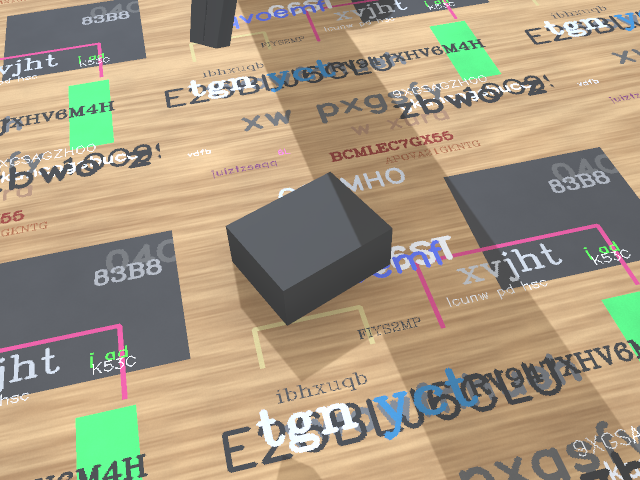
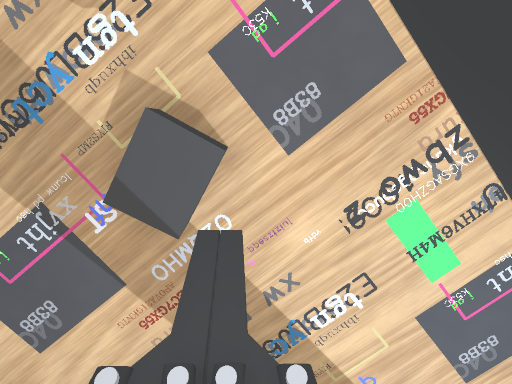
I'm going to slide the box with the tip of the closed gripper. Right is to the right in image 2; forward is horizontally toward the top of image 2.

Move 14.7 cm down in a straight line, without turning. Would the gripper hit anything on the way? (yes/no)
yes
